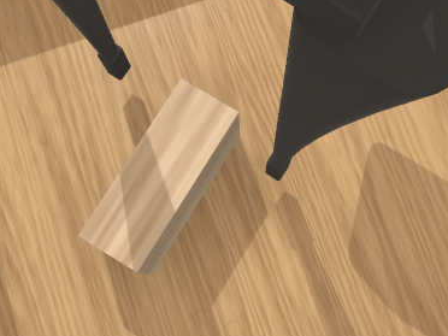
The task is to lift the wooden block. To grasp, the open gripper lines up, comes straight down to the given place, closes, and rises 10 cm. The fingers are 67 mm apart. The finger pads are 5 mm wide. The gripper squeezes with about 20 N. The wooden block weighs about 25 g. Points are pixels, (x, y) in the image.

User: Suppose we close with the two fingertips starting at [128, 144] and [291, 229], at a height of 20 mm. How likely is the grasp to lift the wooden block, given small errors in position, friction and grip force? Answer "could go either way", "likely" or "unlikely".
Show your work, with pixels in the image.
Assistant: Way in: clear.
The fingers overlap it by 7 mm from their tips.
Width at the pads: 24 mm
Once gripped, the pads press on it about 5° from head-on.
Weight: about 25 g
Center of mass: [166, 181], 5 mm horizontally from the middle of where it's gripped
The pads can hold that.
Answer: likely
